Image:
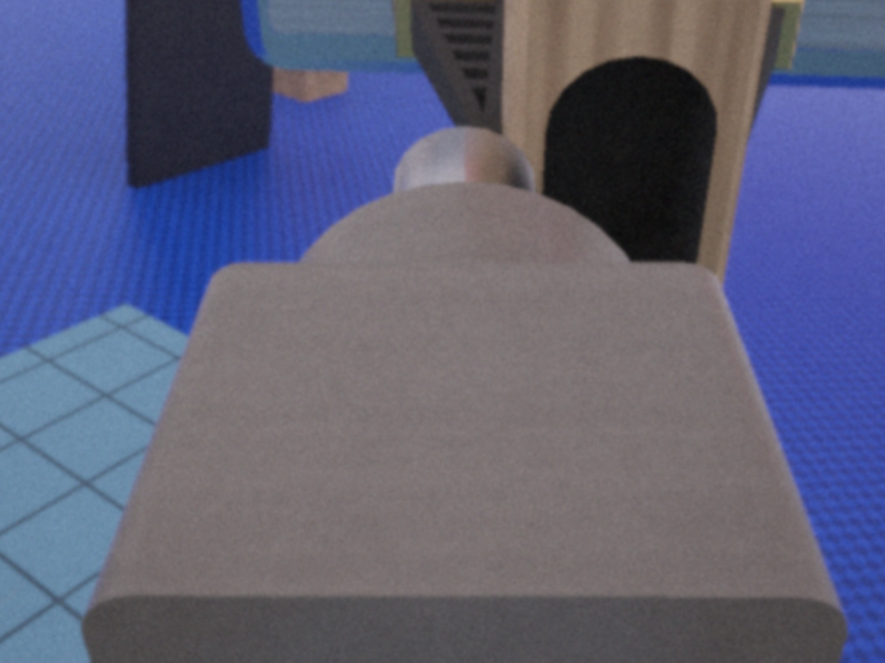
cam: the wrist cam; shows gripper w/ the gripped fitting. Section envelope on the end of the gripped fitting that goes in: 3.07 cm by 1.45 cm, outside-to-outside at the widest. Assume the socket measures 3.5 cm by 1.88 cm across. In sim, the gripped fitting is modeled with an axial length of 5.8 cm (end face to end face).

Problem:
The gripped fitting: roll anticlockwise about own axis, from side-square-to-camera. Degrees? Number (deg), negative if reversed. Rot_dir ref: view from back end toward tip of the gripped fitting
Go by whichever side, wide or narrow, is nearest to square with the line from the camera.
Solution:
0
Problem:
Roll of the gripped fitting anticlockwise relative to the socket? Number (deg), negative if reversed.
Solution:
0
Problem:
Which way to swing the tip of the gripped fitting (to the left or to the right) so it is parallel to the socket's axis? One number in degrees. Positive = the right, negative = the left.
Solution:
0
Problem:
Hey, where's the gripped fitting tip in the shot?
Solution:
[464, 245]
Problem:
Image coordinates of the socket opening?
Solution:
[624, 197]
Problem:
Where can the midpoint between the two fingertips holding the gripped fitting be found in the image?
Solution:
[464, 587]
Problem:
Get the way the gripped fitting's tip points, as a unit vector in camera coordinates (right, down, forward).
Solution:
[0.00, -0.50, 0.86]
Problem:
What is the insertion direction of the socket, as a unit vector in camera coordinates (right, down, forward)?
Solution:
[0.00, -0.50, 0.86]
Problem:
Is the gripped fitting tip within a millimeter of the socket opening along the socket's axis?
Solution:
No
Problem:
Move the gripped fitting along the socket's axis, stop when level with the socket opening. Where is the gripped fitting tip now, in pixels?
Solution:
[464, 207]
